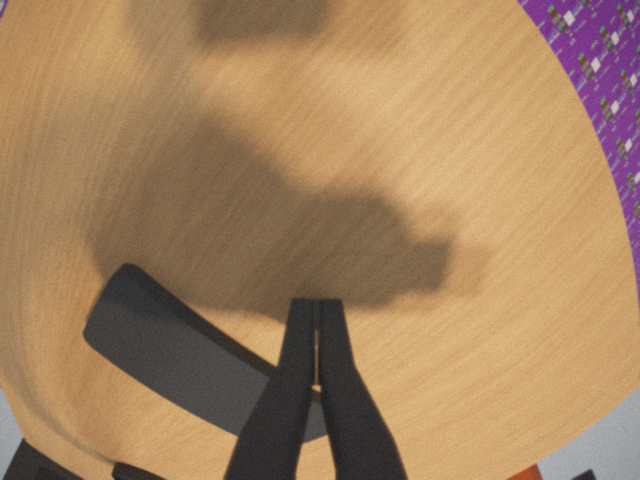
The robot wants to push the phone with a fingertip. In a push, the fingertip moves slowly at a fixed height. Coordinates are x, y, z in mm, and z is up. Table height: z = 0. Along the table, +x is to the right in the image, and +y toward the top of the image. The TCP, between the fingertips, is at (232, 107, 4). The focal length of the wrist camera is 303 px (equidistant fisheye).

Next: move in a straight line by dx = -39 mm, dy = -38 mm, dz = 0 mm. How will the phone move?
It slides along with almost no turn.
